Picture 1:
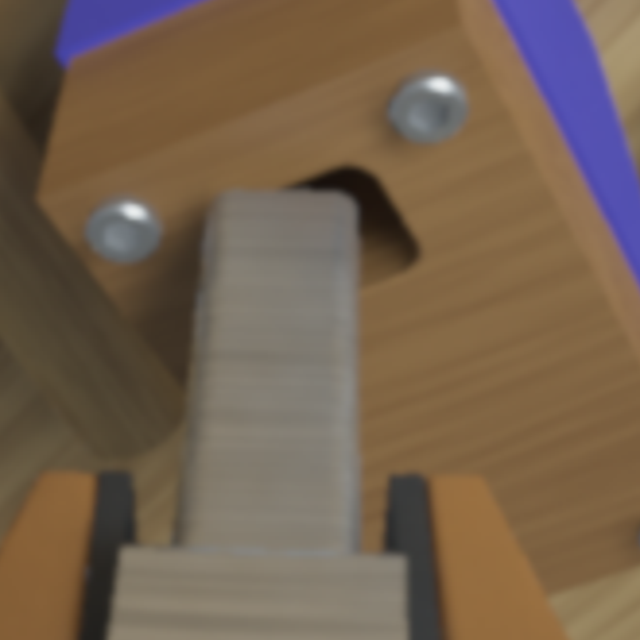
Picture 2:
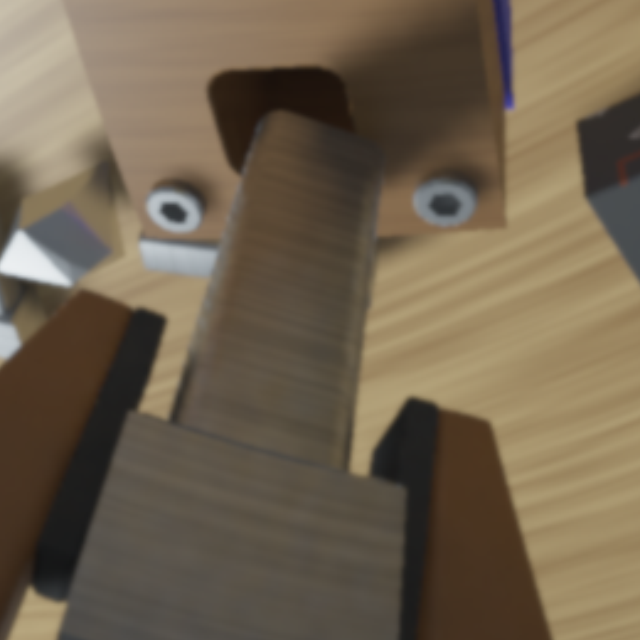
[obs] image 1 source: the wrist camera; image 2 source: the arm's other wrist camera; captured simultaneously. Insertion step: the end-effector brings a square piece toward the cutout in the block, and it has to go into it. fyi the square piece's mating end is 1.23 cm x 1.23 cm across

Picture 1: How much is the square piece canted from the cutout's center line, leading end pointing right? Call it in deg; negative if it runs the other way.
1
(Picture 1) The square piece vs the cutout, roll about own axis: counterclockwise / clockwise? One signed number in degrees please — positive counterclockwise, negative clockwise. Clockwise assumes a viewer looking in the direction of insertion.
-28
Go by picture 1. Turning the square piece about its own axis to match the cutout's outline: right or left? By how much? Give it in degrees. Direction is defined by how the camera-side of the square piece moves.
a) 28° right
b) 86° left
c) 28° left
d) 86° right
c
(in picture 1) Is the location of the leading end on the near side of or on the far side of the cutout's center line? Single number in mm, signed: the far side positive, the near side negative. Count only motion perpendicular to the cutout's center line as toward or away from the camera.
-2.1
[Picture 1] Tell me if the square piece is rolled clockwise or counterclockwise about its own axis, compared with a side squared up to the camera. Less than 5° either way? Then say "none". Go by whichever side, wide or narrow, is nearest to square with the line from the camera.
none
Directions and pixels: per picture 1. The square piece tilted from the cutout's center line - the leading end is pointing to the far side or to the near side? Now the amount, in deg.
near side, 2°
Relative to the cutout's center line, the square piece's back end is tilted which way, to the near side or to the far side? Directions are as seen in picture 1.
far side
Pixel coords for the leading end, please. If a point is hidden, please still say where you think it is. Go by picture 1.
(282, 241)
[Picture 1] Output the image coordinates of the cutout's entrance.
(326, 241)
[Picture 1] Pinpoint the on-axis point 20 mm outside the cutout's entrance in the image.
(329, 406)
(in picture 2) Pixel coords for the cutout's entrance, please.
(284, 126)
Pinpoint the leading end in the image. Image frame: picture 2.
(311, 169)
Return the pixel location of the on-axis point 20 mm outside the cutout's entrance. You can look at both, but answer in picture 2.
(239, 269)
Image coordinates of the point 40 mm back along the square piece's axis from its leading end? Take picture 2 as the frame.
(236, 524)
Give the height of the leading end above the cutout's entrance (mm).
2.5 mm
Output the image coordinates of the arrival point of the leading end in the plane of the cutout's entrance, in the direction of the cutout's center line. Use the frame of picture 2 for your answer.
(315, 153)
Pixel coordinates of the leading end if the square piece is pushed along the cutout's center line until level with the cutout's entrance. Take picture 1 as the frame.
(282, 223)
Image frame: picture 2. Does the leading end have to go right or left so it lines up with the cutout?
left
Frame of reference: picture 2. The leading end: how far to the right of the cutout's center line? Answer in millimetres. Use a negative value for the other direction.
3.6
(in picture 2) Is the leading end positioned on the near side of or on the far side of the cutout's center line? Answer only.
far side
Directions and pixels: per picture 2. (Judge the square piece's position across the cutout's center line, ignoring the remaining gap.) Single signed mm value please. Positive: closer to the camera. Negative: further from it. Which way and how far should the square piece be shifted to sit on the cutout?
2.2
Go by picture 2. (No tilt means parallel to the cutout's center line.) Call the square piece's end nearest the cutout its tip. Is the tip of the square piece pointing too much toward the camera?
No
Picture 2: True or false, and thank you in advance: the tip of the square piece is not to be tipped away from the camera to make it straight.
True
